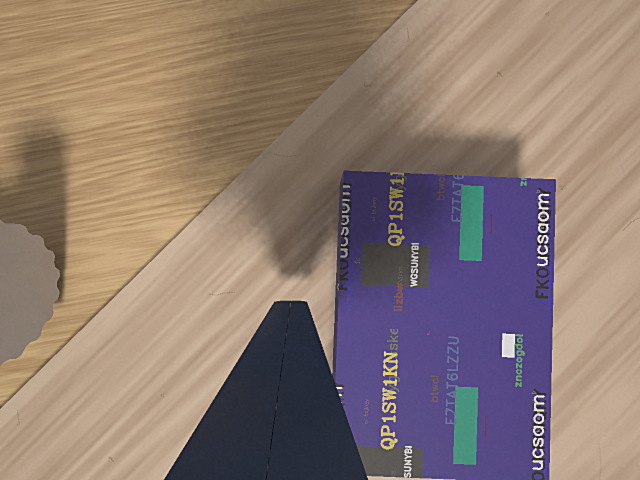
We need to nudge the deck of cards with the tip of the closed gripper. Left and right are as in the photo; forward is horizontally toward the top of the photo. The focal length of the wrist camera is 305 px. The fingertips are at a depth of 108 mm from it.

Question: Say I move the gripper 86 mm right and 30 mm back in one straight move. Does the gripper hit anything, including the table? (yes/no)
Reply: yes
